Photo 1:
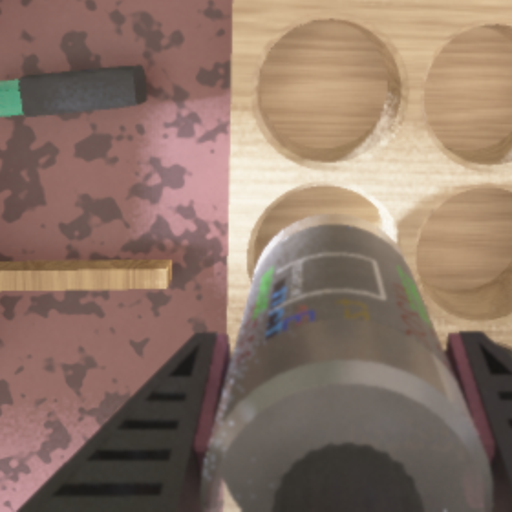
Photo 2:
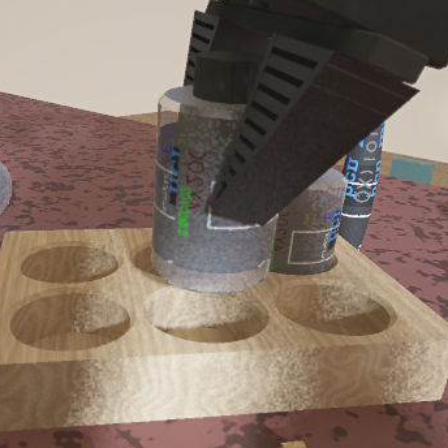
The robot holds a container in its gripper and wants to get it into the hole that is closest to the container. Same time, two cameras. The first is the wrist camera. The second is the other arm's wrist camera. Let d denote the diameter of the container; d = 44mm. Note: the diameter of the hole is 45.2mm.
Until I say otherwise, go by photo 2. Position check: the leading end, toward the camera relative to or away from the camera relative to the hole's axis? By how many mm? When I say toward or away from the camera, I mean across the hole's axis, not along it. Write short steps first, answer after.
Photo 2: leading end at [209, 267], hole at [205, 309]
Photo 1: leading end at [332, 288], hole at [324, 257]
Let g be the gap along the axis, d the offset away from photo 2's camera, and s the offset to the right in photo 2
s ≈ -0.1 mm
In photo 2 it looks 16.1 mm out along the axis: 0.88 g + 0.47 d = 16.1
In photo 1 it looks 0.4 mm across the axis (right is positive): 0.88 d - 0.47 s = 0.4
Solving: g = 18.1 mm, d = 0.4 mm
=> 0.4 mm away

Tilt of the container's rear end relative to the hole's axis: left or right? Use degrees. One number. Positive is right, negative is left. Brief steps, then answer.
Leading end at [209, 267]
50 mm back along its center line: [223, 133]
If it were straight, that would be at [220, 131]
The difference has a component of 2.9 px right
At about 3.02 px/mm, that's 2.9 / 3.02 = 1.0 mm
Its rear end leans asin(1.0 / 50) = 1° that way, so its leading end points left
=> 1

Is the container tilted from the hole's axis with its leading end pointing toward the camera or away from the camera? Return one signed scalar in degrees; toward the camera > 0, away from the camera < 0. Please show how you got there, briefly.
If it were straight, the container would be seen about 66° from end-on
It's seen about 62° from end-on
Its rear end leans 66 - 62 = 4° toward the camera, so its leading end points away from the camera
=> -4
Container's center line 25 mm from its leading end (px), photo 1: [336, 347]
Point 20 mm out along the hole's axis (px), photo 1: [331, 291]
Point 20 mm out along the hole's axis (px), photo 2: [209, 262]
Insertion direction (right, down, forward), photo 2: [-0.03, 0.89, 0.45]
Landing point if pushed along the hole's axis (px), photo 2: [205, 309]
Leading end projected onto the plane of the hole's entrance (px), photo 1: [326, 257]
